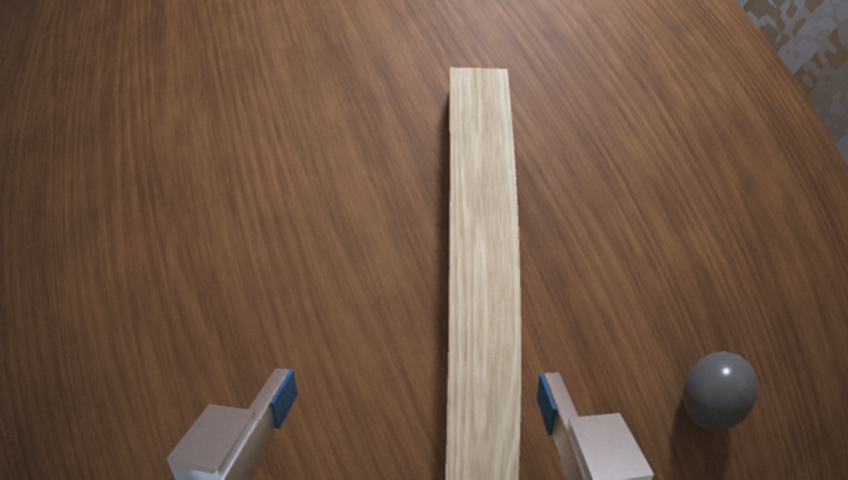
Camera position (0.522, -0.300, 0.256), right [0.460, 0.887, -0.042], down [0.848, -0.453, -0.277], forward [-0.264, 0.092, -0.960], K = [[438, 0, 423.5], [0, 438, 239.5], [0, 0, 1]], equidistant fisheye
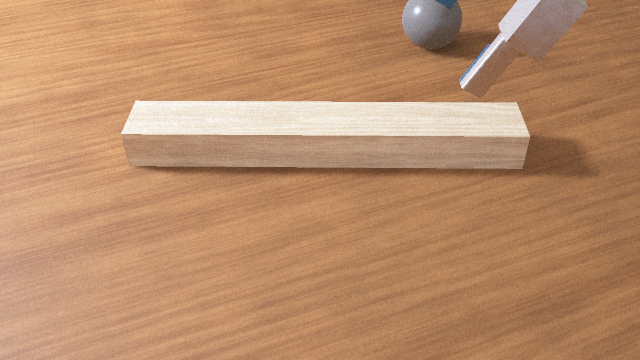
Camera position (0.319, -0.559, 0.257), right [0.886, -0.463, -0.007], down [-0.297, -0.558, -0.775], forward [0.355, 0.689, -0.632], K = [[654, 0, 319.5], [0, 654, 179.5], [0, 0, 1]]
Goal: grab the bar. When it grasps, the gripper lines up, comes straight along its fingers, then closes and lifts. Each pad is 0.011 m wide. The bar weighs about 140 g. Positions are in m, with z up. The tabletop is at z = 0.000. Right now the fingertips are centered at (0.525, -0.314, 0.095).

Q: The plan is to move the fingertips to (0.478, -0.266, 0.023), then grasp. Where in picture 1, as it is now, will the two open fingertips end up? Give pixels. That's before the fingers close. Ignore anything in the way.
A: (379, 261) and (541, 261)

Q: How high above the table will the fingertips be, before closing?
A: 0.023 m

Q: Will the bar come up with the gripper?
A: Yes.
